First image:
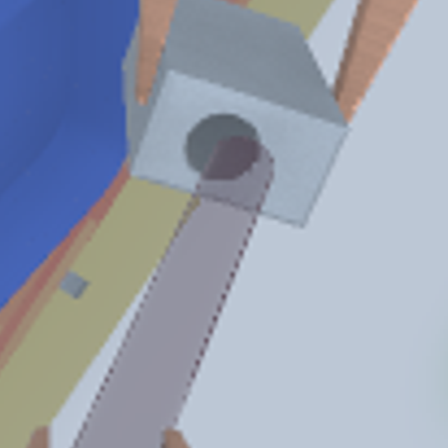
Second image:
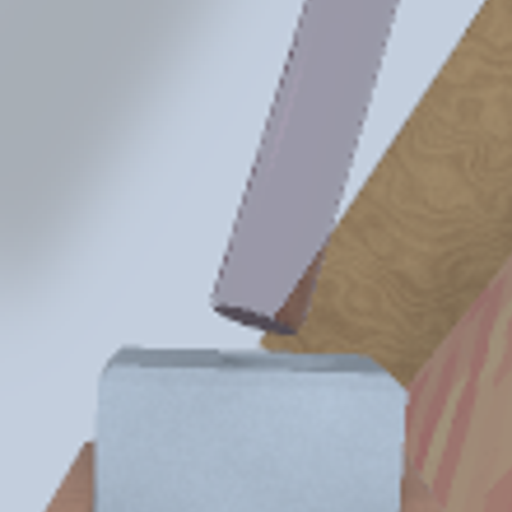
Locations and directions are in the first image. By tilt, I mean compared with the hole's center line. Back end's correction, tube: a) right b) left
a
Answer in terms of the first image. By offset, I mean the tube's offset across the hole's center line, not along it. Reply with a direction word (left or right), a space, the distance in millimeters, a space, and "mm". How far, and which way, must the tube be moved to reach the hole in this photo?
left 3.6 mm
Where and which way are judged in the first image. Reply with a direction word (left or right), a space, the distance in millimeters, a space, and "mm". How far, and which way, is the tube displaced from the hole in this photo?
right 3.6 mm
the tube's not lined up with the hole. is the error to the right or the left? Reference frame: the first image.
to the right
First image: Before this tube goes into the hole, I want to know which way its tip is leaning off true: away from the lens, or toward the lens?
Toward the lens
